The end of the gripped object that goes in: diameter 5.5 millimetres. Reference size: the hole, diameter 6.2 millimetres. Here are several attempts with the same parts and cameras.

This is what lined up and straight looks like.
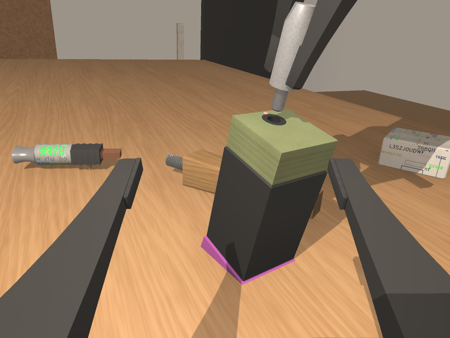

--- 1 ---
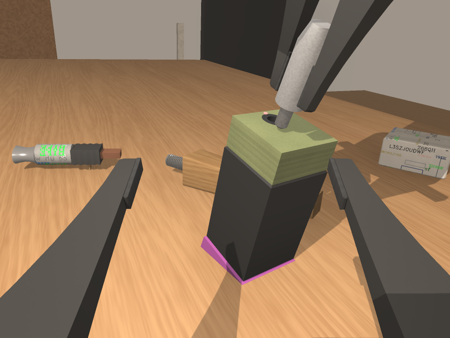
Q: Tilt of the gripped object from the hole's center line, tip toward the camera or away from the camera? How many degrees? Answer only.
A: Away, 8 deg

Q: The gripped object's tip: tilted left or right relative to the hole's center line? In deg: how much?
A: Left, 5 deg

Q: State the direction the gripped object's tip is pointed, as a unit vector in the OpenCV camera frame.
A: [-0.23, 0.73, 0.65]

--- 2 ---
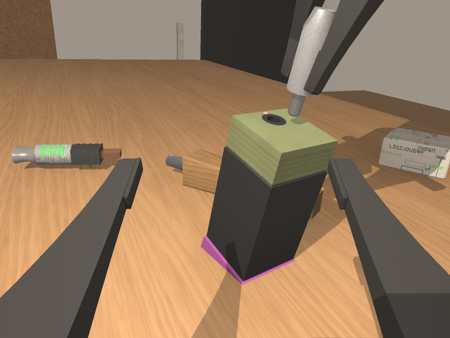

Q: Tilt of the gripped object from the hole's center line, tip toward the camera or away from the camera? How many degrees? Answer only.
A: 0 deg

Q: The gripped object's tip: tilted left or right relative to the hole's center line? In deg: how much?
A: 0 deg

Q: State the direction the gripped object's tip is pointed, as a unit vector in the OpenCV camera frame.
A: [-0.17, 0.83, 0.53]

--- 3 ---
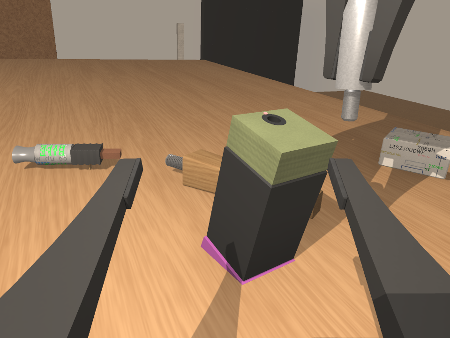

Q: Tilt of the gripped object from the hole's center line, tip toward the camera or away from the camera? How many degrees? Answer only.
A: Toward, 13 deg

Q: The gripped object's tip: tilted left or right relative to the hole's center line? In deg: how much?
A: Right, 13 deg

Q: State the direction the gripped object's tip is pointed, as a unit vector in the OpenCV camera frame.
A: [-0.03, 0.96, 0.28]
